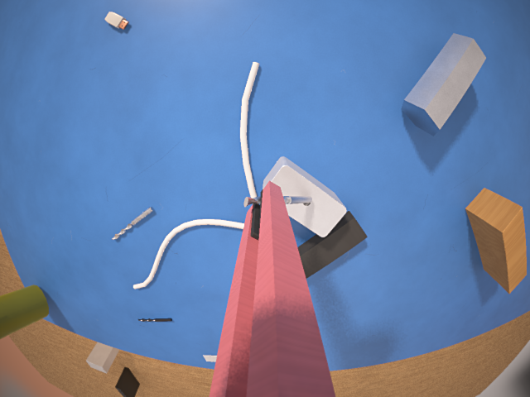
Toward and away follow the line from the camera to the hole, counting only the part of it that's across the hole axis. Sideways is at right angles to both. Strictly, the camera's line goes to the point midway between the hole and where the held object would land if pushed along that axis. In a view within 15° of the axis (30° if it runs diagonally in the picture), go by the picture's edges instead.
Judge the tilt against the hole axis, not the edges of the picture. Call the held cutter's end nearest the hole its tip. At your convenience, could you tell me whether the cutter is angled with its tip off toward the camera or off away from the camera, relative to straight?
Away

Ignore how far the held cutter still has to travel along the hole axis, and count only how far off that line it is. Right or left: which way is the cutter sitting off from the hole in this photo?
right

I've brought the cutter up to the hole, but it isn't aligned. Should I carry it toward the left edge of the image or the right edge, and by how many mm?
The left edge, 2.3 mm

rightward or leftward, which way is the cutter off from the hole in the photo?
rightward

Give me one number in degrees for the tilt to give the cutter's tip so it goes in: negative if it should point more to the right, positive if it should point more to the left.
+23°

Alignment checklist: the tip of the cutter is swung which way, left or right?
right

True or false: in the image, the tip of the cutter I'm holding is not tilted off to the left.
True

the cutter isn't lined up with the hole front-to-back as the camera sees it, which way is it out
forward, toward the camera

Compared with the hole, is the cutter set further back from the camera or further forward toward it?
Further forward

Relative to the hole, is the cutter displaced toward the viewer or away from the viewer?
Toward the viewer
